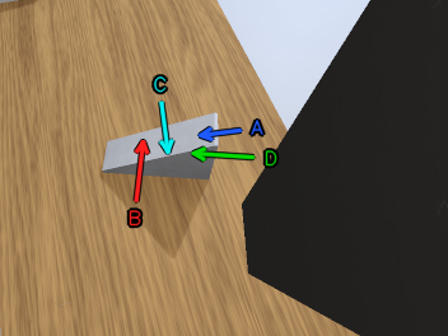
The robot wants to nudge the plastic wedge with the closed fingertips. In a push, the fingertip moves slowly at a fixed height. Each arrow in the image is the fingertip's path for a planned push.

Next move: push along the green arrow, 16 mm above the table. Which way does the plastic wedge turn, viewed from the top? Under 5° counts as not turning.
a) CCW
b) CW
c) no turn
c
